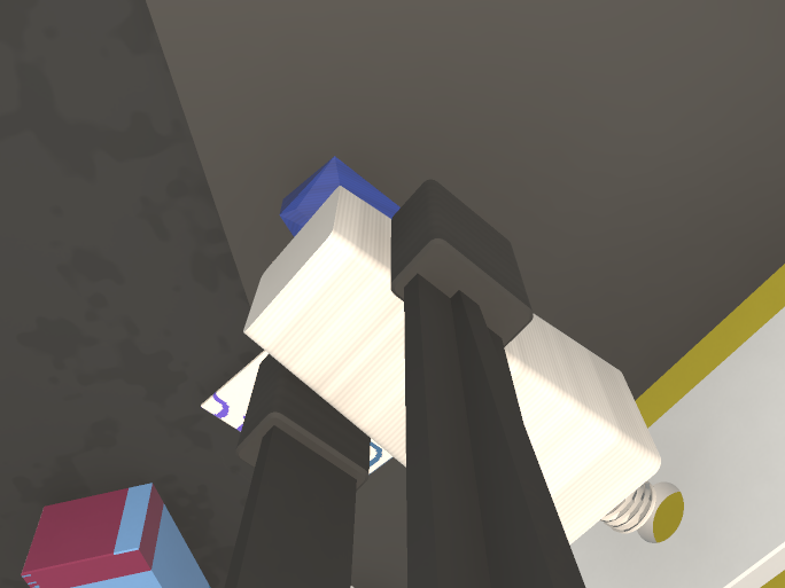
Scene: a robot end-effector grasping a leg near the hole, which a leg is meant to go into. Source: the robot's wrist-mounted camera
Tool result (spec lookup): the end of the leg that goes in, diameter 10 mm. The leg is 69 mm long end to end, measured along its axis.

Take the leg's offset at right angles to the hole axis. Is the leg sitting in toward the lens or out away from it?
in
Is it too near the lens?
Yes
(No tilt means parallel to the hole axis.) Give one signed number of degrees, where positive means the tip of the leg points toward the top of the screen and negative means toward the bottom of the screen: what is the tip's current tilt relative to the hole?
-8
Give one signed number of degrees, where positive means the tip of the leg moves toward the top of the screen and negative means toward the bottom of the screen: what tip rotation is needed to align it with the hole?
8
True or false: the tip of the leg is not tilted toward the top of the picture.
True
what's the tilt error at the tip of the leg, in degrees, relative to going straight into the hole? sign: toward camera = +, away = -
+5°
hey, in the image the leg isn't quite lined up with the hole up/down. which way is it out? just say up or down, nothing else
down
